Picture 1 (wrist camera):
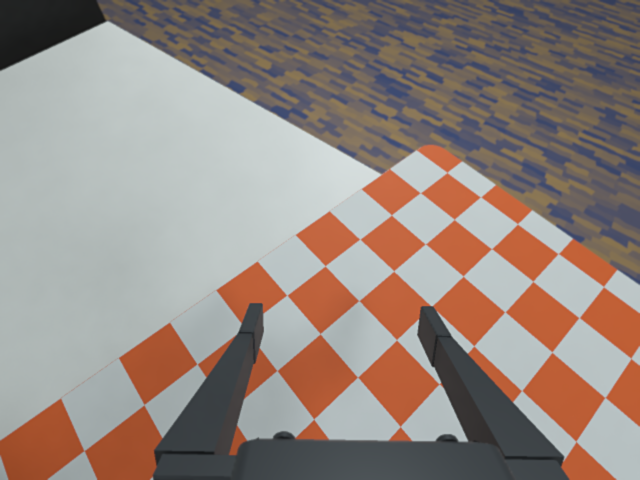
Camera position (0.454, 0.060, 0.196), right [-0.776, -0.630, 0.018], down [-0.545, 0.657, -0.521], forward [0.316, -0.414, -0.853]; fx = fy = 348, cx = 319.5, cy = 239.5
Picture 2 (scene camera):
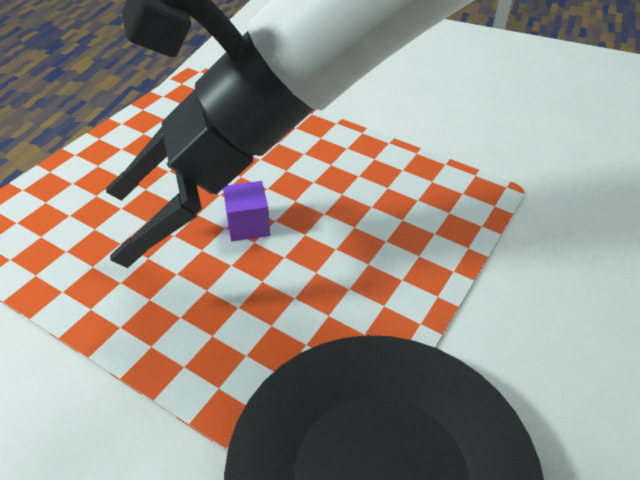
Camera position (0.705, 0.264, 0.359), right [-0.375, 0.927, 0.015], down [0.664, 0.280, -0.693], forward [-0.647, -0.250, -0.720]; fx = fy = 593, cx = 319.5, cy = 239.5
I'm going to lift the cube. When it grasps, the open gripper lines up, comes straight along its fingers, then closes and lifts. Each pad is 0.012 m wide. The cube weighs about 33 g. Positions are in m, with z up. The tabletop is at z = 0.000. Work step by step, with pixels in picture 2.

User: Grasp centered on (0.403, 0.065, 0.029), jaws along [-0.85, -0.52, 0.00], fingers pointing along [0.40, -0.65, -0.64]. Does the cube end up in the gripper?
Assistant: Open fingertips: (224, 179) and (228, 234)
Their height above the table: 0.029 m
Way in: clear.
The fingers overlap it by 0.013 m from their tips.
Width at the pads: 0.034 m
Once gripped, the pads press on it head-on.
Weight: about 33 g
Center of mass: (246, 211)
The pads can hold that.
Answer: Yes
